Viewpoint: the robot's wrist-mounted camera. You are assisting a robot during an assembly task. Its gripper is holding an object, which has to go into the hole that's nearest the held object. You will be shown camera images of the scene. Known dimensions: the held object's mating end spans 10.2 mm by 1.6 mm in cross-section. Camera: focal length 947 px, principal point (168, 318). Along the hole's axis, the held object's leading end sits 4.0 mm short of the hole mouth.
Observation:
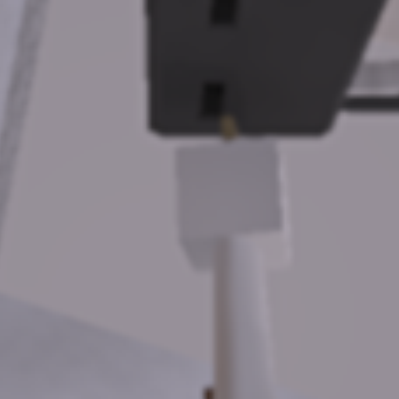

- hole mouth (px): (212, 102)
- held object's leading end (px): (230, 131)
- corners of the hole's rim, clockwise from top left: (203, 83), (225, 83), (219, 119), (199, 119)
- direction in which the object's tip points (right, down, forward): [-0.03, -0.97, 0.25]
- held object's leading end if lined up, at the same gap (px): (212, 128)
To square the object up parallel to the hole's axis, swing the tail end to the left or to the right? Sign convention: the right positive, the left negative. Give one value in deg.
-2
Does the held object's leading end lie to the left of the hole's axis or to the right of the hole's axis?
right
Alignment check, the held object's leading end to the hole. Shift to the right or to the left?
left
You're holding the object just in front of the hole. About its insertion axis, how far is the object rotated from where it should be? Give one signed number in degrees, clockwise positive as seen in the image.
-11°
